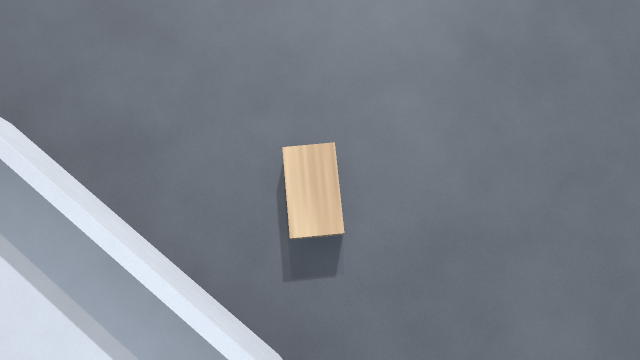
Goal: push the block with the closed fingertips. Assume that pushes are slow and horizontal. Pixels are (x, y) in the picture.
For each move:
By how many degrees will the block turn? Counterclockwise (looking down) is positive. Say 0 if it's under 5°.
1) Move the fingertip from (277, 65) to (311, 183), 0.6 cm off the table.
0
